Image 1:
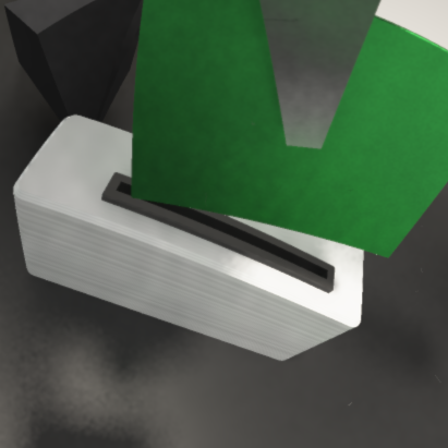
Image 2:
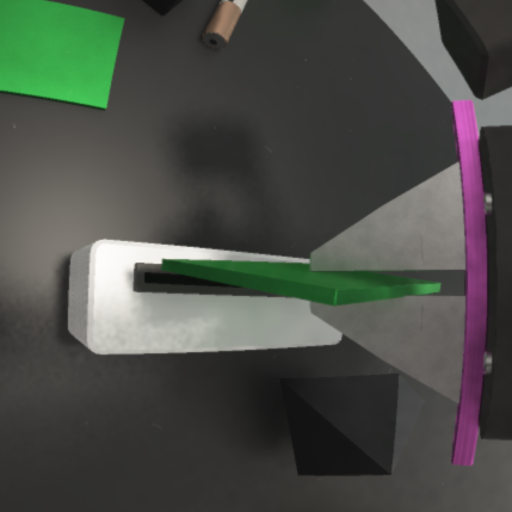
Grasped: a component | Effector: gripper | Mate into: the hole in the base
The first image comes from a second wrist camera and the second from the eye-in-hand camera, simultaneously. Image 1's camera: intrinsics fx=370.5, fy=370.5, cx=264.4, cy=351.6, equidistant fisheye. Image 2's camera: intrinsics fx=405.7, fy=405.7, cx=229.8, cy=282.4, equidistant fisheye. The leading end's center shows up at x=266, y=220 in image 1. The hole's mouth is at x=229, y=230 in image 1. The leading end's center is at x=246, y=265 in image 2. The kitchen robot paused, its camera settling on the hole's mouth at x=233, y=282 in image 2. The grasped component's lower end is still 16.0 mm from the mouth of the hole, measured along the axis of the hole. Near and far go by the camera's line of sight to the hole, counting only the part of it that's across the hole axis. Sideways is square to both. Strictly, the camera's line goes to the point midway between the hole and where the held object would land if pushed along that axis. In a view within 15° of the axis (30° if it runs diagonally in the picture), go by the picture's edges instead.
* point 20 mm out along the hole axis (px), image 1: x=261, y=189
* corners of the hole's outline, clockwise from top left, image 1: x=120, y=181, x=327, y=270, x=327, y=279, x=115, y=190
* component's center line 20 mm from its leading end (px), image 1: x=291, y=156
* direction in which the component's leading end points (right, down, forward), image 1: [-0.26, 0.44, 0.86]
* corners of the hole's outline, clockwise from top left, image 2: x=144, y=272, x=303, y=281, x=303, y=290, x=144, y=283
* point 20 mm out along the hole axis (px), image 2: x=264, y=282
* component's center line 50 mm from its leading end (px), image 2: x=385, y=288
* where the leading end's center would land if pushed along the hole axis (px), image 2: x=222, y=267
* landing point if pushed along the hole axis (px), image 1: x=240, y=250

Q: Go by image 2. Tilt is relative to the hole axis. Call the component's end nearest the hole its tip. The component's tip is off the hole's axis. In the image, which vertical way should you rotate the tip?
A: Down

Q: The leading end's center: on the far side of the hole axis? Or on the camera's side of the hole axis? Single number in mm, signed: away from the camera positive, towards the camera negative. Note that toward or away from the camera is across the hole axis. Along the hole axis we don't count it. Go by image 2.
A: -4.2

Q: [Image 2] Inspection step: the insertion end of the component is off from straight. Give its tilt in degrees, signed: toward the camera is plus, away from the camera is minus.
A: 13°

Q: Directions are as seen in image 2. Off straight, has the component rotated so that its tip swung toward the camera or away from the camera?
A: Toward the camera

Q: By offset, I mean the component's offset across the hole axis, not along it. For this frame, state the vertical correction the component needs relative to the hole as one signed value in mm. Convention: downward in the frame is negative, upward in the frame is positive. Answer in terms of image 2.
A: -5.7 mm

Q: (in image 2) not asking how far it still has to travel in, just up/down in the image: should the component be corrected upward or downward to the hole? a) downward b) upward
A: a

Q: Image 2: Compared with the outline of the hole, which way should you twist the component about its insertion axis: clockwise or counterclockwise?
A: Twist it clockwise.
